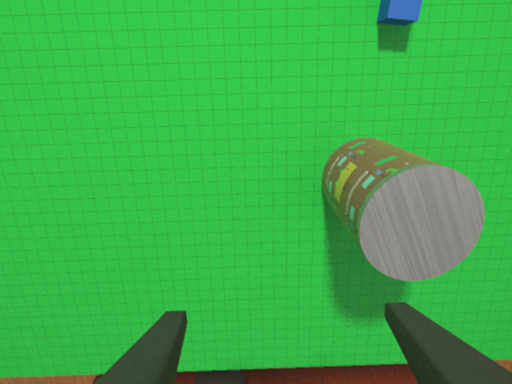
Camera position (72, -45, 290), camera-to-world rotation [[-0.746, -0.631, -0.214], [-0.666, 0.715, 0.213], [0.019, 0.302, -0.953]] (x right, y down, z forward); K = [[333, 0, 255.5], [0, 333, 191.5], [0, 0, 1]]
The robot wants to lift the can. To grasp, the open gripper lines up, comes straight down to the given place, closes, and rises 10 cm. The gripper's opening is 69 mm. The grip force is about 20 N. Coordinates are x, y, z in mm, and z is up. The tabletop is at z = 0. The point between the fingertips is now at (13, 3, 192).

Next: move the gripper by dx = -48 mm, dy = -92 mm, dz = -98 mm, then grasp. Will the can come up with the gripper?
No.
